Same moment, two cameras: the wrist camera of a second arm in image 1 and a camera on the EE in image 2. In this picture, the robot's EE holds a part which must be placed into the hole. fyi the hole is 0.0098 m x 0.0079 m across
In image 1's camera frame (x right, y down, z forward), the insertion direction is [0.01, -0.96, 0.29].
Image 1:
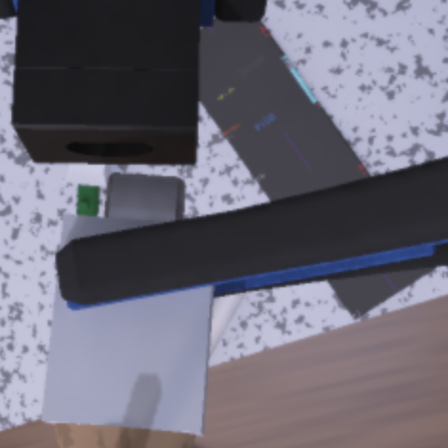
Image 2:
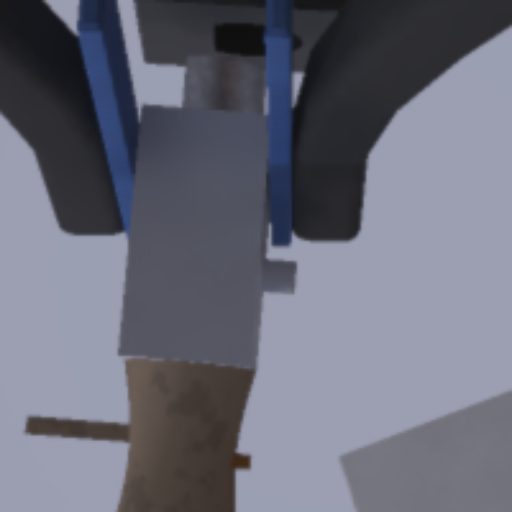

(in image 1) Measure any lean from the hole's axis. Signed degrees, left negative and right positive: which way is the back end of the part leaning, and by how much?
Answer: -4°
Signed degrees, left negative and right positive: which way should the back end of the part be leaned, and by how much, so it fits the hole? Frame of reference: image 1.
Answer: +4°
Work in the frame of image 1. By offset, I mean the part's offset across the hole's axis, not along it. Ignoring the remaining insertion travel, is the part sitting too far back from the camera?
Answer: No.
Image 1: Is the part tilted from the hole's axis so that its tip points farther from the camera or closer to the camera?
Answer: farther
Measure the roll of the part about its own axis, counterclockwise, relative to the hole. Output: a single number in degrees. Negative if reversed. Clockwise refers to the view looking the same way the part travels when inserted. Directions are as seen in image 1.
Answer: 2
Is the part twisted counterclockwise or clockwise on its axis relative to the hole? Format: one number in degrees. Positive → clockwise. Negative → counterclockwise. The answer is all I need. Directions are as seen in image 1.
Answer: -2
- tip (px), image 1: (147,179)
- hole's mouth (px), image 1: (109,148)
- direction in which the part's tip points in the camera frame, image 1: [0.08, -0.94, 0.32]
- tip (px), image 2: (218,66)
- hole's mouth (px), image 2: (248,40)
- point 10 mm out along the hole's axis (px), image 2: (242,149)
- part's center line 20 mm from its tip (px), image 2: (197,297)
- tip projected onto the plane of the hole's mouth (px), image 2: (220,23)
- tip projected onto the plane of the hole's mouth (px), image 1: (148,144)
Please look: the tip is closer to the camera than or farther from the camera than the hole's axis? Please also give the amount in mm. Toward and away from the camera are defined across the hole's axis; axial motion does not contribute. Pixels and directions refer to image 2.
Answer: 4.3 mm closer
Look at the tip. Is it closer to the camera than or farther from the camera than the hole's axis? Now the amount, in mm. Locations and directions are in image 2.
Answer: 4.3 mm closer
